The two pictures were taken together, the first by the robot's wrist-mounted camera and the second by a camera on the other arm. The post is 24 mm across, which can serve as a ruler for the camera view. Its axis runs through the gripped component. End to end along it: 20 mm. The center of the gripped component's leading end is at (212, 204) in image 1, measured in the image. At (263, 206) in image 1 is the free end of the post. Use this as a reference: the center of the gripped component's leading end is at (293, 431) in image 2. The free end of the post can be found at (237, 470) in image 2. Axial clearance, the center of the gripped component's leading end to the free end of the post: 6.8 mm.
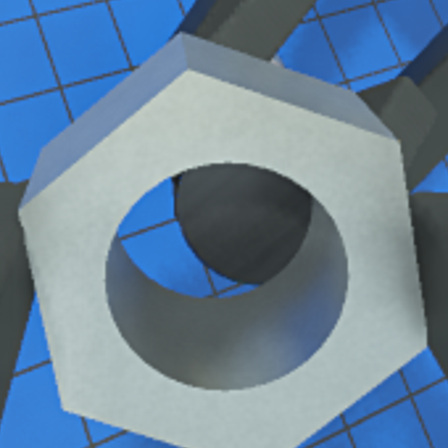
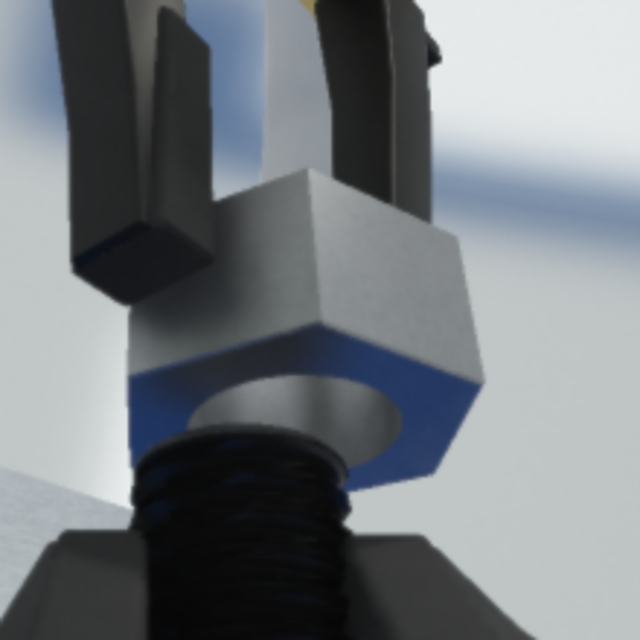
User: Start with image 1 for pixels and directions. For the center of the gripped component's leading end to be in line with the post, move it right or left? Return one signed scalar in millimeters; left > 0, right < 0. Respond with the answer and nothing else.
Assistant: -6.2
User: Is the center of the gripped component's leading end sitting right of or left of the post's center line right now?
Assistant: left
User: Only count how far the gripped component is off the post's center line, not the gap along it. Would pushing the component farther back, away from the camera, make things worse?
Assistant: No
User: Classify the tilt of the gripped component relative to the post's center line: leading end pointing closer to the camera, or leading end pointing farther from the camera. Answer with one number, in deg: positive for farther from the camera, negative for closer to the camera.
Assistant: 0
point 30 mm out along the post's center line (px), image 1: (304, 317)
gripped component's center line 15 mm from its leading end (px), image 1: (222, 256)
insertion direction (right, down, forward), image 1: [-0.02, -0.17, 0.99]
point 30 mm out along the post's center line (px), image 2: (230, 252)
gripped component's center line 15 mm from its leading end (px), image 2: (286, 324)
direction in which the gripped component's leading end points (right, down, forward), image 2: [-0.01, 0.84, -0.54]
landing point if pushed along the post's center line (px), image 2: (297, 485)
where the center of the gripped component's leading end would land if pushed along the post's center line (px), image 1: (208, 185)
